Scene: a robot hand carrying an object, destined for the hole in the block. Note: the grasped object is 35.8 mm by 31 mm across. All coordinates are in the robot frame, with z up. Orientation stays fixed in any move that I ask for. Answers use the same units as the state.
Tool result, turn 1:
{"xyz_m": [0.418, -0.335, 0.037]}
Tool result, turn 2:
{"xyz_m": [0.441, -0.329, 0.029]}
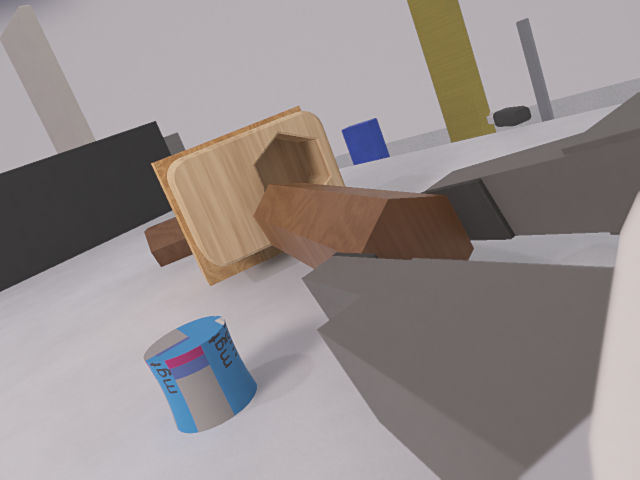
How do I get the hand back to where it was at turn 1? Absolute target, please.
[0.418, -0.335, 0.037]

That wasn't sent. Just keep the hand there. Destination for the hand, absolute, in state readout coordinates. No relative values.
[0.441, -0.329, 0.029]
